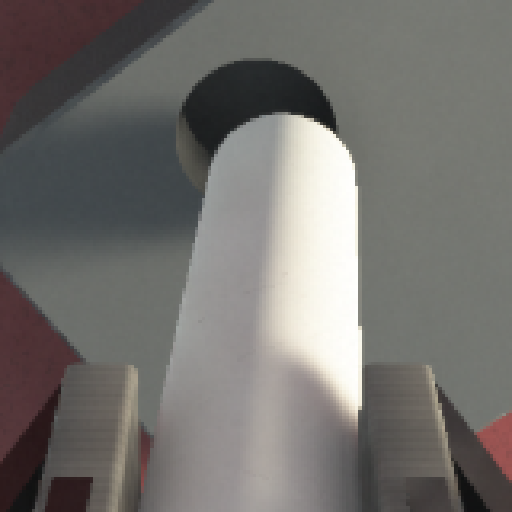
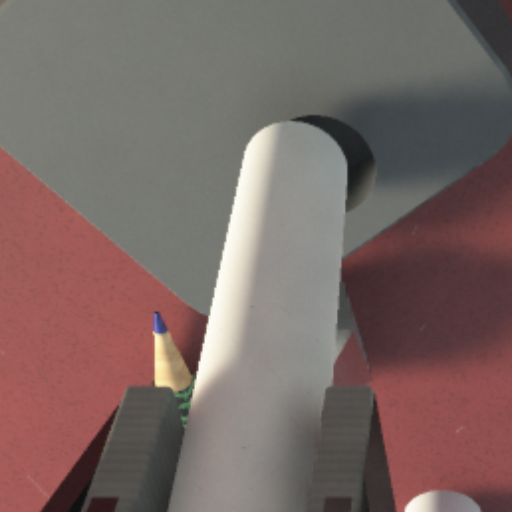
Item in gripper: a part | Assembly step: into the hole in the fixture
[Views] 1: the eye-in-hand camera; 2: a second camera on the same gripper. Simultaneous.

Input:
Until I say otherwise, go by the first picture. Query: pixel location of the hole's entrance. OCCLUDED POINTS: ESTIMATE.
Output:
(256, 137)
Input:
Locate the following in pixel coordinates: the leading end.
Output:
(282, 184)
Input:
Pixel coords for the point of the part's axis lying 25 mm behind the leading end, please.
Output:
(275, 262)
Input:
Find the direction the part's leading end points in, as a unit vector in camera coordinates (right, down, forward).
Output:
[0.05, -0.45, 0.89]
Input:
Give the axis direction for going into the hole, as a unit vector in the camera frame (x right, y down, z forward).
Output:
[0.00, -0.45, 0.89]
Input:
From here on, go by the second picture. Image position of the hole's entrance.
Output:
(320, 167)
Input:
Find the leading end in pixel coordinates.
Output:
(296, 169)
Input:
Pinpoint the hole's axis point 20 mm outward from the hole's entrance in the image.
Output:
(308, 226)
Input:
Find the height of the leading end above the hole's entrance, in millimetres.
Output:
7.3 mm
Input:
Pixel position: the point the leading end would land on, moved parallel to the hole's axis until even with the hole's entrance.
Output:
(300, 149)
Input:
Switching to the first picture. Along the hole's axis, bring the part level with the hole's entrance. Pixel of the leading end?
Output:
(281, 165)
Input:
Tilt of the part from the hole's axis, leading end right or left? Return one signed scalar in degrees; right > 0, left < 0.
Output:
3
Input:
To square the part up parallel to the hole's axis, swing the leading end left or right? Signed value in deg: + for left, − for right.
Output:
3
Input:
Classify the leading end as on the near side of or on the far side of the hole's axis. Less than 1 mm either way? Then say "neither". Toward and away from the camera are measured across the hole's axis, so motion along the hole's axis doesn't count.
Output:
Far side
